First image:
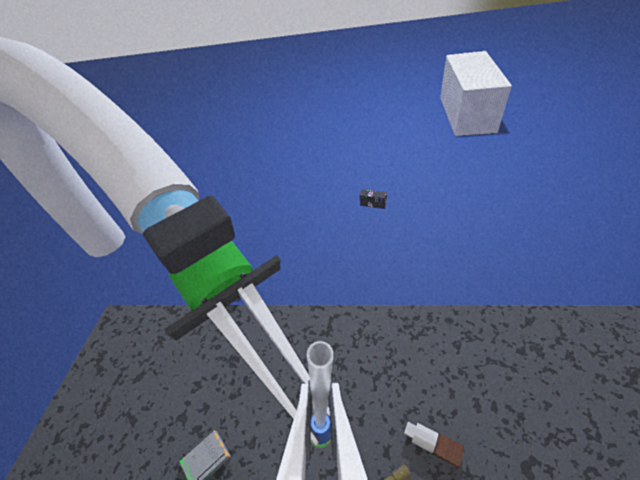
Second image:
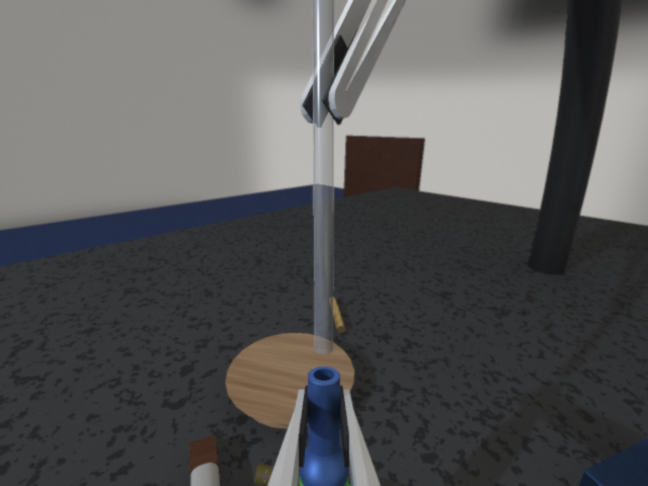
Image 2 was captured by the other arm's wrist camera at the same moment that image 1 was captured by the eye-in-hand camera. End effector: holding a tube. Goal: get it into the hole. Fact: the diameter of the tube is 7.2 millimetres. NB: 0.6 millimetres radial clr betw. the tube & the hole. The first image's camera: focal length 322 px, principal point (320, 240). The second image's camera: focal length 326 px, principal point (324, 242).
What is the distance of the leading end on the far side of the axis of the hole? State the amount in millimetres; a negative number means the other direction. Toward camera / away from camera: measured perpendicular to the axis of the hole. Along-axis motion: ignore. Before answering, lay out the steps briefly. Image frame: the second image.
Leading end at (323, 349), hole at (323, 374)
Gap along the axis ≈ 10.4 mm
Pushed straight in, it lands at (323, 374)
Its miss has a component of 0.0 px farther from the camera
Scale that way ≈ 1.43 px/mm
Offset = 0.0 / 1.43 = 0.0 mm
So: 0.0

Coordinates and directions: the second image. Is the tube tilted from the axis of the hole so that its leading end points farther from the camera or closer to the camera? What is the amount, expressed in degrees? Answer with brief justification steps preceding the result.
If it were straight, the tube would be seen about 62° from end-on
It's seen about 62° from end-on
Its rear end leans 62 - 62 = 0°
So: 0°
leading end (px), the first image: (320, 420)
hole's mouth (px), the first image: (320, 422)
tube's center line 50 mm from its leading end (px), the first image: (320, 408)
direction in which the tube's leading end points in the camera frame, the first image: [0.00, 0.58, 0.81]
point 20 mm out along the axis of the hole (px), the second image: (323, 326)
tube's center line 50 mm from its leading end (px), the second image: (323, 221)
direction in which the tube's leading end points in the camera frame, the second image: [0.00, 0.99, 0.17]
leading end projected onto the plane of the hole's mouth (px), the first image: (320, 422)
